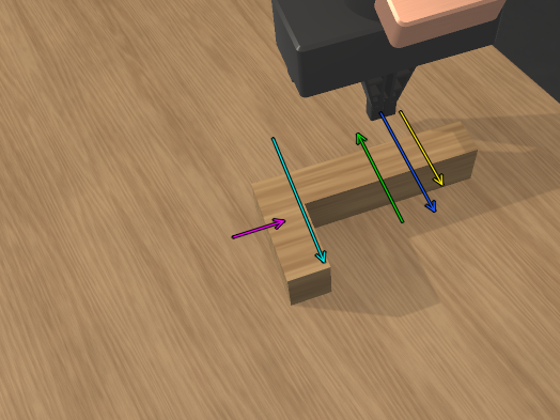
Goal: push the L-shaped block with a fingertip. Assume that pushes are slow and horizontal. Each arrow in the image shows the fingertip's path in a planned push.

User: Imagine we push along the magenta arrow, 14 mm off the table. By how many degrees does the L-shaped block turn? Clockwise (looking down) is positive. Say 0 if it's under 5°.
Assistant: 0
